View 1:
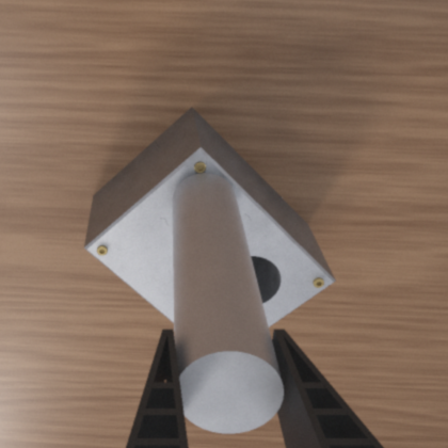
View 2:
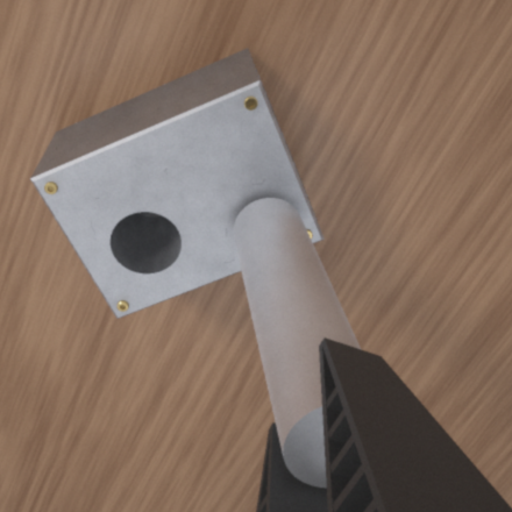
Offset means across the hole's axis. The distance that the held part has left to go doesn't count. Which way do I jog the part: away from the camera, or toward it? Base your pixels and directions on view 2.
away

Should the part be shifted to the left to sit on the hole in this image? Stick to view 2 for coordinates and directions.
Yes

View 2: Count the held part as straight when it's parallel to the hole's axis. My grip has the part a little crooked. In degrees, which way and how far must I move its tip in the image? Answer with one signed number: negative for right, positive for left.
-3°

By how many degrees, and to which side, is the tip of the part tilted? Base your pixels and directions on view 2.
3° to the left
